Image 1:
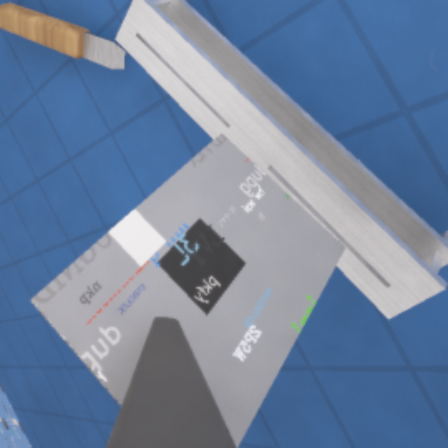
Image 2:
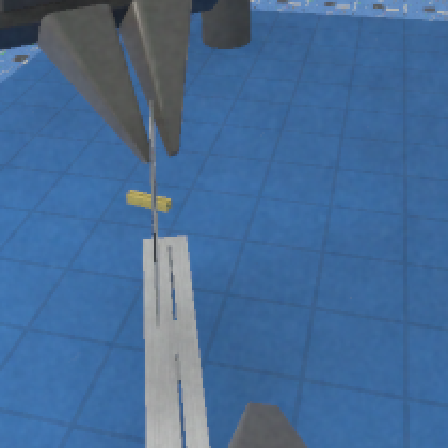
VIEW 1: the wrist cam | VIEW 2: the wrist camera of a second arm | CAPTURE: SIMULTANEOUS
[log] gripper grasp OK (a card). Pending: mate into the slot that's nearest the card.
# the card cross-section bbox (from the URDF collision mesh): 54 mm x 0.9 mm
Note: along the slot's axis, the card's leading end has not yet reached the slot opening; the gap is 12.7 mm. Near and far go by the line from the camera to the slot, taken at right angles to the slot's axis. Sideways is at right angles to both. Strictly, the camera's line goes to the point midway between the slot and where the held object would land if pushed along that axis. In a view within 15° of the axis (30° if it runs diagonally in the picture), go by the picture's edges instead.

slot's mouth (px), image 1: [326, 223]
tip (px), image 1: [281, 188]
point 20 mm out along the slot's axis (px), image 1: [301, 251]
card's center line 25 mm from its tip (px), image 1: [246, 231]
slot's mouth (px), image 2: [171, 280]
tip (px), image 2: [157, 288]
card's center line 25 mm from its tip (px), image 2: [156, 244]
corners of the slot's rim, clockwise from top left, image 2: [167, 247], [171, 247], [176, 318], [172, 319]
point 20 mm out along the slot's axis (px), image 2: [168, 250]
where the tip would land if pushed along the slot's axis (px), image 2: [160, 307]
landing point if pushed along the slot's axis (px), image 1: [297, 173]
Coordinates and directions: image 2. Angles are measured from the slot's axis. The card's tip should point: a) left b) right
b
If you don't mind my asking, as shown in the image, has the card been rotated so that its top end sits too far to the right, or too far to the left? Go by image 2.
Its top end sits 4° too far to the right.
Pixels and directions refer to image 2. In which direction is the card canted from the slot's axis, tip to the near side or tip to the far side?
near side
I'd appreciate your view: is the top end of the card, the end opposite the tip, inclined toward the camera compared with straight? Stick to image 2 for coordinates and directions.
No
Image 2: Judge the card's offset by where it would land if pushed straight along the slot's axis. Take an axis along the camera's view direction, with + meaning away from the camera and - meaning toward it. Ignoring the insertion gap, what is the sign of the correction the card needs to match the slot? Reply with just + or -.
+
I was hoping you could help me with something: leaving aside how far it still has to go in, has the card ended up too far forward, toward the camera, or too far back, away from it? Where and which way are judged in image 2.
forward
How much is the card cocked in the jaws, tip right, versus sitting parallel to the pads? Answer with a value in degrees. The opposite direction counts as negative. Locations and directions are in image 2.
-6
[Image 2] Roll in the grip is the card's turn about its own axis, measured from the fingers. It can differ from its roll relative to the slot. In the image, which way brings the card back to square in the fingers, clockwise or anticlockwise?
anticlockwise
